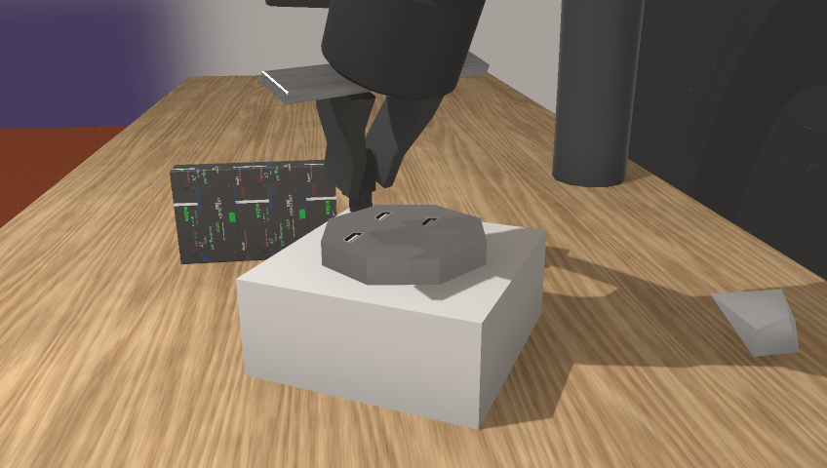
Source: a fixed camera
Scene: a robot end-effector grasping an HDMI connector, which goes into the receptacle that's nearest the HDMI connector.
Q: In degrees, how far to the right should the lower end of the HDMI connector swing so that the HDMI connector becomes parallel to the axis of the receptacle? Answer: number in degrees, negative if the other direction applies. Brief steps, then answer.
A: Lower end at [360, 208]
10 mm back along its center line: [359, 190]
If it were straight, that would be at [359, 190]
The difference has a component of 0.3 px to the left
At about 1.87 px/mm, that's 0.3 / 1.87 = 0.2 mm
Its upper end leans asin(0.2 / 10) = 1° that way, so its lower end points to the right
=> -1
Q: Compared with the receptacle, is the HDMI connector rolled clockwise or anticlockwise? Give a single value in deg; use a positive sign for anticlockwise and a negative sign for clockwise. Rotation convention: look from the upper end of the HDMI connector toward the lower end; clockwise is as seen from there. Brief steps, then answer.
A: Across its lower end, its midline runs from [350, 211] to [369, 205]
Matched to the receptacle, that would run from [354, 212] to [365, 204]
So it's rolled about 22° clockwise
=> -22
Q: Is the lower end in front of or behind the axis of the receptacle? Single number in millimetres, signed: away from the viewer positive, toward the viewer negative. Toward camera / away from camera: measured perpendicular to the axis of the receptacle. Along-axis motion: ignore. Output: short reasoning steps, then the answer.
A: Lower end at [360, 208], receptacle at [352, 236]
Gap along the axis ≈ 17.1 mm
Pushed straight in, it lands at [360, 238]
Its miss has a component of 1.7 px toward the viewer
Scale that way ≈ 0.64 px/mm
Offset = 1.7 / 0.64 = 2.7 mm
=> -2.7
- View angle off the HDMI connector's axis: 72°
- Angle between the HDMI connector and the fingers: 24°
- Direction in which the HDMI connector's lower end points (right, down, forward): [0.01, 0.94, 0.33]
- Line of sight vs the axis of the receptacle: 70°
